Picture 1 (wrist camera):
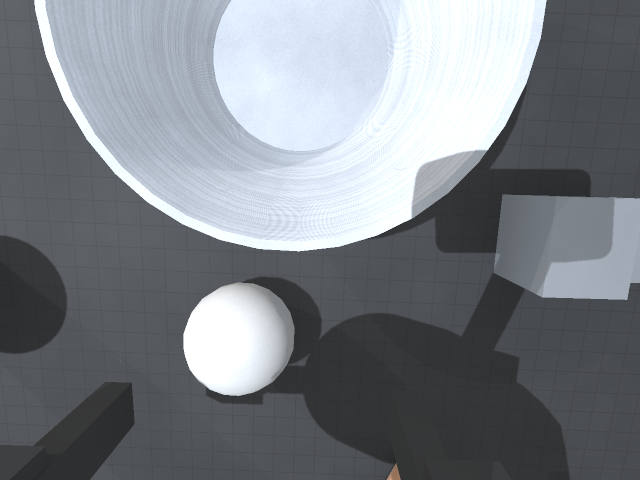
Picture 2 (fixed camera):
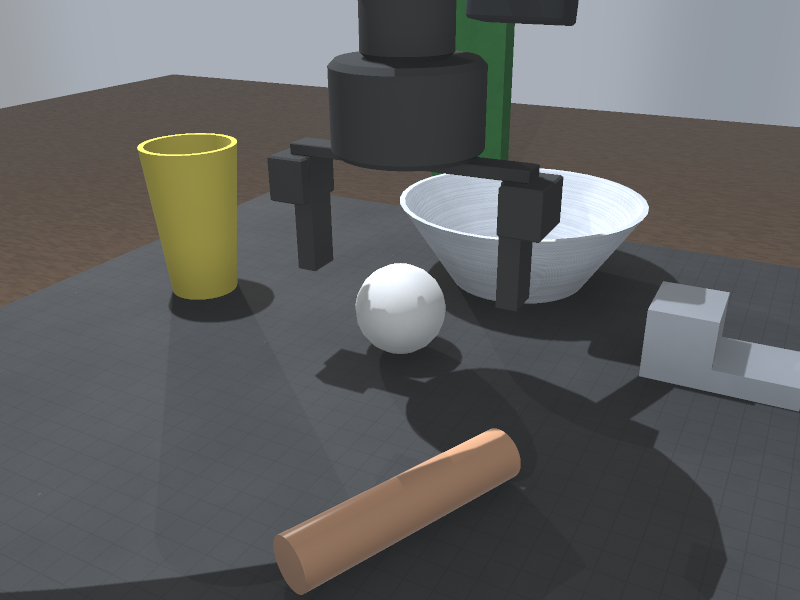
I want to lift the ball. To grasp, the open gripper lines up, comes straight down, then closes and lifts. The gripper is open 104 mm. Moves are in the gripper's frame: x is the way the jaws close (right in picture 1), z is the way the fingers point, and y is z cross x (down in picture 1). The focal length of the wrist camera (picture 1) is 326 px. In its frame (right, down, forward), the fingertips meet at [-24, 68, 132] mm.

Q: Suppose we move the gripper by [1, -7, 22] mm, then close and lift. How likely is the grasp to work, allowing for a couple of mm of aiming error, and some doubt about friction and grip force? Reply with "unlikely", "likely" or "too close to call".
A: likely

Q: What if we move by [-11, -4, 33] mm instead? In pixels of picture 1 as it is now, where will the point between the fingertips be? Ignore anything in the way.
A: [251, 355]

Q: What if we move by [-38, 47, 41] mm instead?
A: [206, 433]
